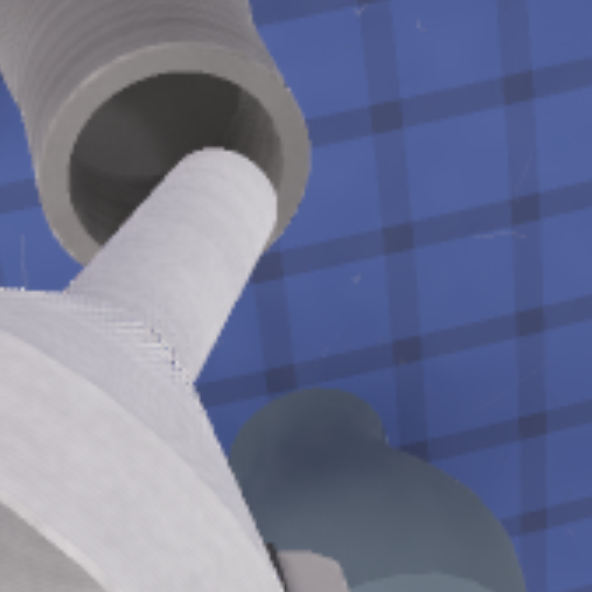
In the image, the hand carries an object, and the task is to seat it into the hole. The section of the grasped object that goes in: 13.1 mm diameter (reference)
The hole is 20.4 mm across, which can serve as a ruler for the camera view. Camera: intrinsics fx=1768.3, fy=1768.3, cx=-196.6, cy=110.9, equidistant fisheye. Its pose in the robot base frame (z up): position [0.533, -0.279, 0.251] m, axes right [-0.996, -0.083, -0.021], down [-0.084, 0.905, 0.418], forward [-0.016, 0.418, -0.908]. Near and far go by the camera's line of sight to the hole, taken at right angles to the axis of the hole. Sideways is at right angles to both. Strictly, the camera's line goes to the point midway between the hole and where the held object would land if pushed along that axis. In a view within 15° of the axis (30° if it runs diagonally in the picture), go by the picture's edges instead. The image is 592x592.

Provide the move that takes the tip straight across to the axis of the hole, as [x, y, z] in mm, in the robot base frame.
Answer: [3.1, 0.6, 0.0]
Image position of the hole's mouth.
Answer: [176, 172]
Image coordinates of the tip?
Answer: [222, 201]
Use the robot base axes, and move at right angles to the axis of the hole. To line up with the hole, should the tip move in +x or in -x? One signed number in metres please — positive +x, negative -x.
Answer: 0.0031
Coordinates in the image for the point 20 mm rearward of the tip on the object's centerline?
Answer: [141, 317]
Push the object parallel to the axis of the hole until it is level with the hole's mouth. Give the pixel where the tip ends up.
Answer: [209, 169]
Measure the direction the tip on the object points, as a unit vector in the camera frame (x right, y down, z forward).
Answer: [0.51, -0.43, 0.75]
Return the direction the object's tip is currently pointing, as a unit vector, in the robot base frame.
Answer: [-0.48, -0.12, -0.87]
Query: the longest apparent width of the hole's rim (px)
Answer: 218
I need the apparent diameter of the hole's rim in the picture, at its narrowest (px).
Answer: 191
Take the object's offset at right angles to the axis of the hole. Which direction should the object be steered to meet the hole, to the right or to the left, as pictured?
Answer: It should be steered to the left.
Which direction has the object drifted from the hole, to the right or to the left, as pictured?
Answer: It has drifted to the right.
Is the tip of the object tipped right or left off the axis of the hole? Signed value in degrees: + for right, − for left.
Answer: 28.7
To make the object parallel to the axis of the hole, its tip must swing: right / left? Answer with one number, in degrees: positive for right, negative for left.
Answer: -28.7
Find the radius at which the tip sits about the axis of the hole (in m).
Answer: 0.0031
